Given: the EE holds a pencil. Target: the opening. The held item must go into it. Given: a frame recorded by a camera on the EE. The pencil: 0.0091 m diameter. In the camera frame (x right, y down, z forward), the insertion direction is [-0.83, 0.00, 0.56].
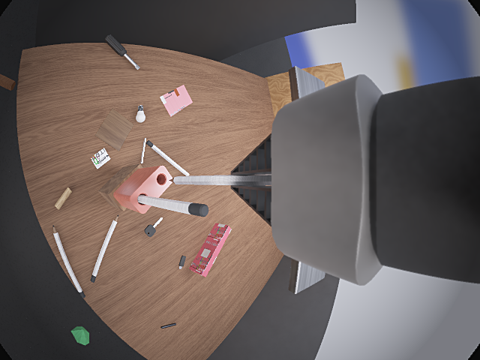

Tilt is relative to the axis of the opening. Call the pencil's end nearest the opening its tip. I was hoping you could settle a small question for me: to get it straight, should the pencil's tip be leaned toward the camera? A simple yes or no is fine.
No
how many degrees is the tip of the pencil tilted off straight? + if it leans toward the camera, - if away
+2°
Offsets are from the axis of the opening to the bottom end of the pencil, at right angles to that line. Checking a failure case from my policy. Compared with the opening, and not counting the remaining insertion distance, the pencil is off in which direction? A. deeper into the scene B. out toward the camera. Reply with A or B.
A
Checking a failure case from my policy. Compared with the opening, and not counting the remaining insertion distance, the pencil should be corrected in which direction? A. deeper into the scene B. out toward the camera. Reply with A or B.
B
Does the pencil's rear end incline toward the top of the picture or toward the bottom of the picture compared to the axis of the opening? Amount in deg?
0 degrees
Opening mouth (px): (161,179)
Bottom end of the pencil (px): (169,180)
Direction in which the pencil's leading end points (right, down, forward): [-0.85, 0.00, 0.53]
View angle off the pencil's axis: 36 degrees
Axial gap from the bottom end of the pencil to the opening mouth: 11.9 mm
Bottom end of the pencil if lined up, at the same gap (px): (166,179)
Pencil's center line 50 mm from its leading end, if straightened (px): (198,180)
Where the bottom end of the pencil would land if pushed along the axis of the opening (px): (164,180)
